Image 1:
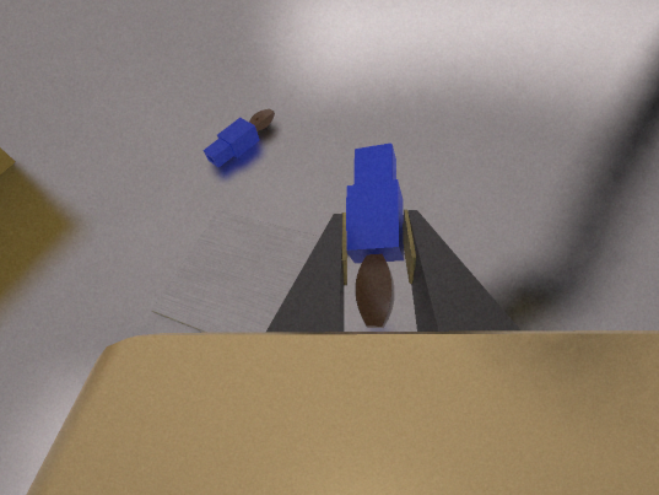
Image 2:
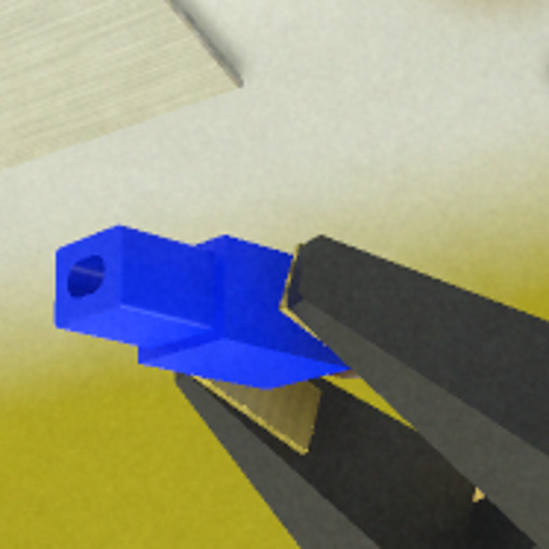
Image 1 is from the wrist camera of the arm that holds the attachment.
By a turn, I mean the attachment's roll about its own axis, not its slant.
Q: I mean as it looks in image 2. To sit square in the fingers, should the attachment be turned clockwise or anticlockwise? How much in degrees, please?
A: 13° anticlockwise
